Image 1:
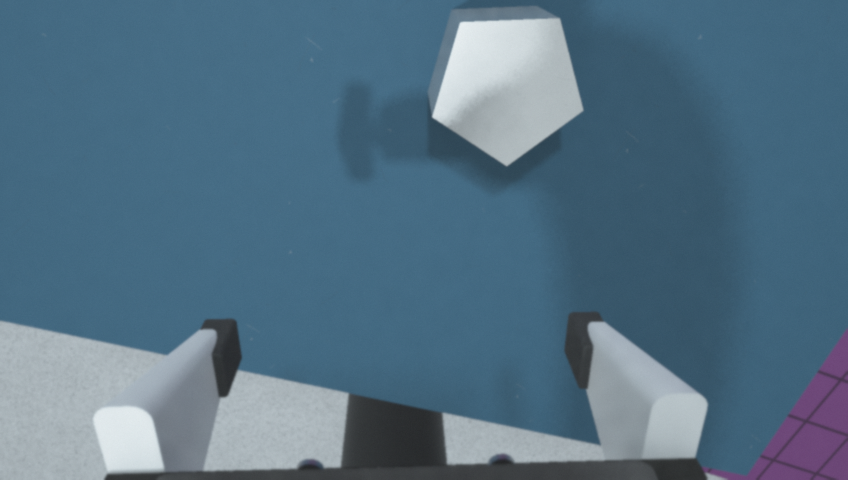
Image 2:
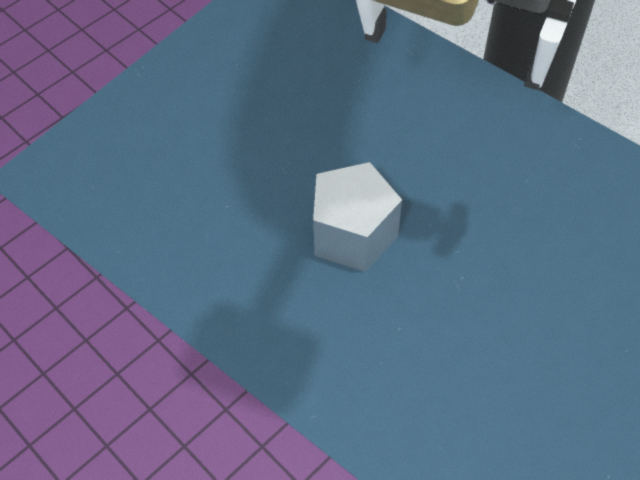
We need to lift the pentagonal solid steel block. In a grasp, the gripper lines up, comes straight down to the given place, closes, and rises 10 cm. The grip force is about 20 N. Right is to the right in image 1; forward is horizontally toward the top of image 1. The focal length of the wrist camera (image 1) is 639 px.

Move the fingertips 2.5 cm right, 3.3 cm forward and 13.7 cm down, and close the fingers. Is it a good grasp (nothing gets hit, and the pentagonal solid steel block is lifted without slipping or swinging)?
No.

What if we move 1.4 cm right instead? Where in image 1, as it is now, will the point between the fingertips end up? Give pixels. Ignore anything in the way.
[456, 334]

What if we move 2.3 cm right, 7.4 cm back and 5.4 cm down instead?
[463, 413]
